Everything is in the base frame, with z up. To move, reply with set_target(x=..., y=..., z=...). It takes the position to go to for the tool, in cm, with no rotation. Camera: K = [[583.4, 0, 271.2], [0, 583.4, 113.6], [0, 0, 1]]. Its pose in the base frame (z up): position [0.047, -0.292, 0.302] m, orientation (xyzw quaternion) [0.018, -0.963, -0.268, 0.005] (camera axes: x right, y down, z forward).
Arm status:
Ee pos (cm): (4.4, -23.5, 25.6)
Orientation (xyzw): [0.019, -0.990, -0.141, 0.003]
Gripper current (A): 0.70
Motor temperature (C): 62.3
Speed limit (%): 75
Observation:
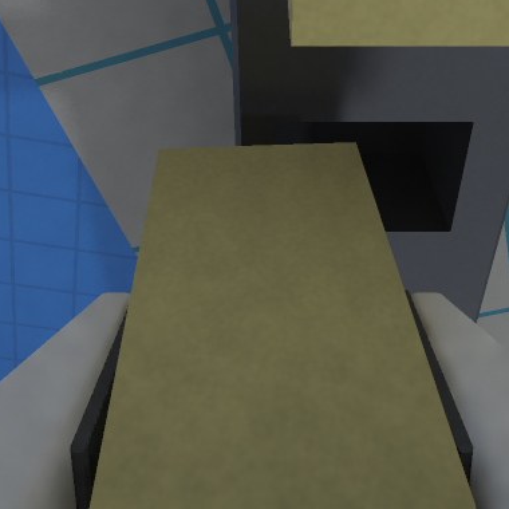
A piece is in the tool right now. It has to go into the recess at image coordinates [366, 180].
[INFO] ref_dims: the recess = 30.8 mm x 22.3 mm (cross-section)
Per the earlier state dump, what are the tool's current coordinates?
(4.4, -23.5, 25.6)
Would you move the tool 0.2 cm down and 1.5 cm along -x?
set_target(x=2.9, y=-23.5, z=25.4)
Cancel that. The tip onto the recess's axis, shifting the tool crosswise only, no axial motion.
set_target(x=2.7, y=-23.3, z=25.6)
